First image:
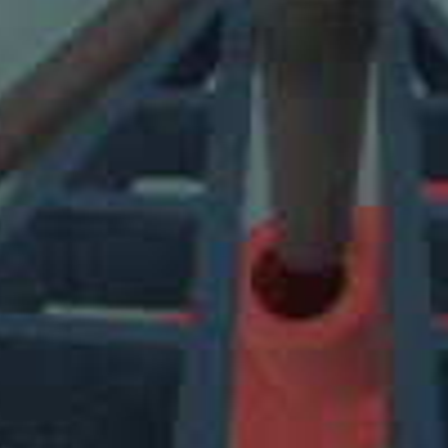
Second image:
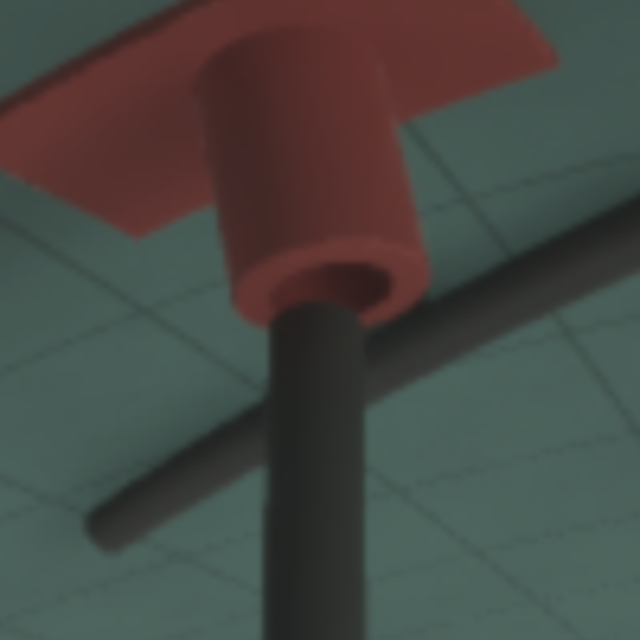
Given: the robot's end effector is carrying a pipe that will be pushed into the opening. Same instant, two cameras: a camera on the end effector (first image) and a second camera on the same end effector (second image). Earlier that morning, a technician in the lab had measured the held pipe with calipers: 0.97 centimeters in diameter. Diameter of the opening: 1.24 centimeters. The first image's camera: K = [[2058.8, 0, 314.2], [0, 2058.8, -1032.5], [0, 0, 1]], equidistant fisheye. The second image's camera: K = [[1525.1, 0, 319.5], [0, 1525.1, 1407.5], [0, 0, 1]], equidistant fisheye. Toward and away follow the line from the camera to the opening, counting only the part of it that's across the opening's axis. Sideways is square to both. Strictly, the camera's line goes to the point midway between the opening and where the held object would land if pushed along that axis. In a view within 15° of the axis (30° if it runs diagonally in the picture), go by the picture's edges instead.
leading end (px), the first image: (312, 235)
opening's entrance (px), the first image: (299, 277)
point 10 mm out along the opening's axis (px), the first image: (285, 252)
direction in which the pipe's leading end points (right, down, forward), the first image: [0.00, 0.70, 0.71]
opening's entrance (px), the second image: (332, 292)
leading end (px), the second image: (316, 329)
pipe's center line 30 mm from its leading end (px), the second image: (314, 567)
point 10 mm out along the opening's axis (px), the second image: (348, 374)
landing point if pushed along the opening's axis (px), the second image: (314, 319)
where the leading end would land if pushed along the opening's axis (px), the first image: (313, 238)
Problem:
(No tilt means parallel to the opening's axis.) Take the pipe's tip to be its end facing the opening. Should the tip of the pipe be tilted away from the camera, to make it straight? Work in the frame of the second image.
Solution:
No
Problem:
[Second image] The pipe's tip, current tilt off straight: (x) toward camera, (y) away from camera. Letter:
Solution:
y
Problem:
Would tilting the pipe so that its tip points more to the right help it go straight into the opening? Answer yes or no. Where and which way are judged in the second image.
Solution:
no
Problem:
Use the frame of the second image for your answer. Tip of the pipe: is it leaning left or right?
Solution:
Right.
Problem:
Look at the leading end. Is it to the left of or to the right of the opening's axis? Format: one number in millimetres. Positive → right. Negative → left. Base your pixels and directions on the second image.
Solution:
-2.3
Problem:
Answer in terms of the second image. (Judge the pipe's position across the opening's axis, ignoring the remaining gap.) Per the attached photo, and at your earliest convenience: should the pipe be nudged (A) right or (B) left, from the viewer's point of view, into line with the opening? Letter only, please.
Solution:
A
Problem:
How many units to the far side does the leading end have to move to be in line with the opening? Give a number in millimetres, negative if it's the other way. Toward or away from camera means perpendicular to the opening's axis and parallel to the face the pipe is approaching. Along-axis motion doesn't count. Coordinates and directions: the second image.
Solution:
-5.3
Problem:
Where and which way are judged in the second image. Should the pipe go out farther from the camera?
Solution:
No
